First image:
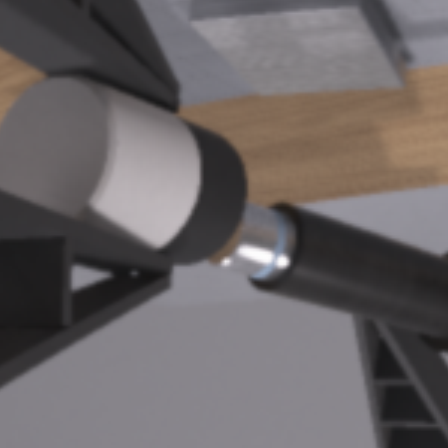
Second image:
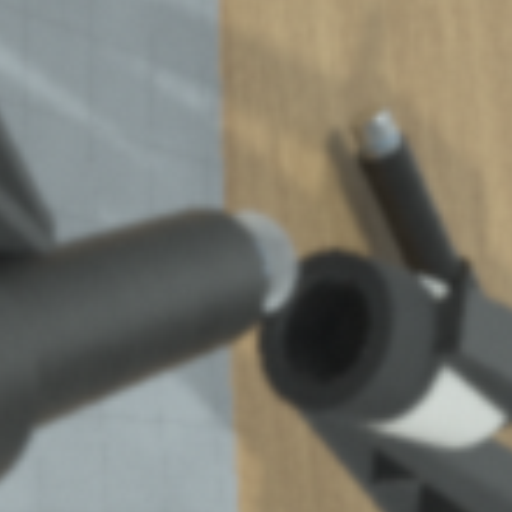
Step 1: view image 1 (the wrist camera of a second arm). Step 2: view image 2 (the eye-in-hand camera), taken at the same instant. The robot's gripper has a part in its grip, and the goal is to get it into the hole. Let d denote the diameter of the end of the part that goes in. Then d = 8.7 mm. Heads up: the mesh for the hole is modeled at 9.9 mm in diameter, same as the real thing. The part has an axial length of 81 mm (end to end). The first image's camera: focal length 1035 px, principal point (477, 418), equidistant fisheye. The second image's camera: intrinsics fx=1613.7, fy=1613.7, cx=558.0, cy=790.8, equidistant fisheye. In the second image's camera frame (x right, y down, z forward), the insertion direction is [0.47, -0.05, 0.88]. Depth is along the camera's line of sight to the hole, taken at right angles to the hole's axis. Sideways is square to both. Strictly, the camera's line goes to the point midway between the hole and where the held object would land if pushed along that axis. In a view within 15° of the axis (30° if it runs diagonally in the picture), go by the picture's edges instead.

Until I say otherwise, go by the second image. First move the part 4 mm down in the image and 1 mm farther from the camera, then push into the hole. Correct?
Not yet. Swing the part's back end 17.6° up in the image and 17.4° farther from the camera, pivoting on its tip. Then make that move, and slide it straight in.
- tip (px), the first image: (222, 231)
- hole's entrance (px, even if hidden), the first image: (187, 196)
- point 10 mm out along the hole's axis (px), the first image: (232, 210)
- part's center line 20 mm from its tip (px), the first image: (341, 267)
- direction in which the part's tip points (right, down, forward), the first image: [-0.63, -0.12, -0.77]
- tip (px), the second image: (251, 262)
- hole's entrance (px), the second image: (322, 329)
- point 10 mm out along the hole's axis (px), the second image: (253, 307)
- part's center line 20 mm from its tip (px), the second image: (124, 305)
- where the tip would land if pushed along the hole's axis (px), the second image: (340, 293)
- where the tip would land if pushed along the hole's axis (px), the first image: (163, 216)
